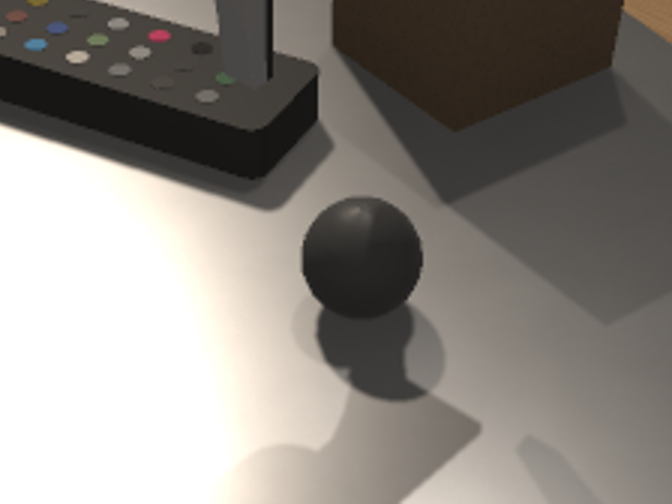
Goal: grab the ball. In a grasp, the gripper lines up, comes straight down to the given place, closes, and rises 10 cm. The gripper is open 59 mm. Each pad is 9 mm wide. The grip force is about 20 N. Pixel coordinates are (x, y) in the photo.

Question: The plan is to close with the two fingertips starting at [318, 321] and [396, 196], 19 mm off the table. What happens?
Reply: It's held firmly, and lifts cleanly.
